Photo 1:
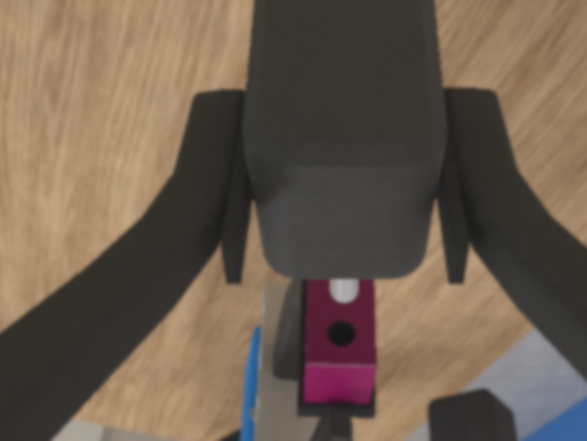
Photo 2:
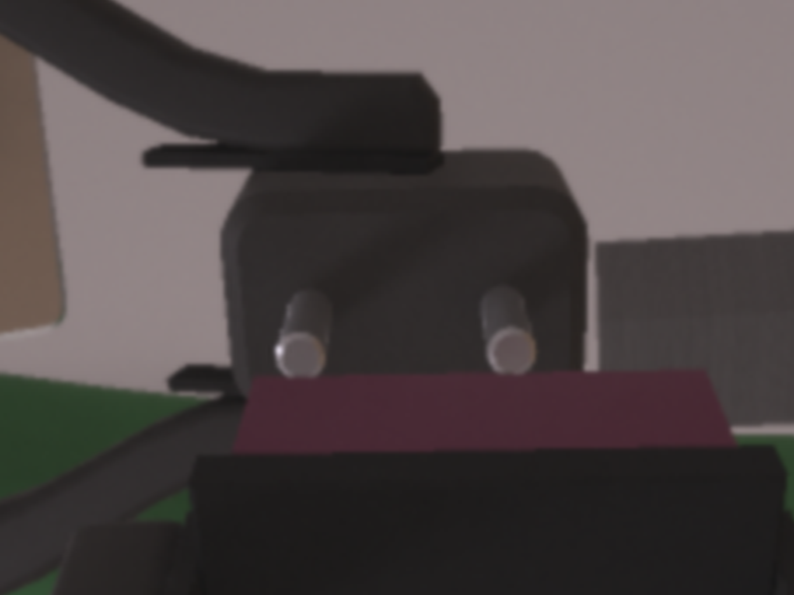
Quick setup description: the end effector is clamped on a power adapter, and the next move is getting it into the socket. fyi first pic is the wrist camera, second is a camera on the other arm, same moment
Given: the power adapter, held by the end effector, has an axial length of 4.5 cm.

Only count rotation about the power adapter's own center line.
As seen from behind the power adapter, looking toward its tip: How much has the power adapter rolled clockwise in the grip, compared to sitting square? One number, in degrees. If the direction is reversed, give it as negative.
0
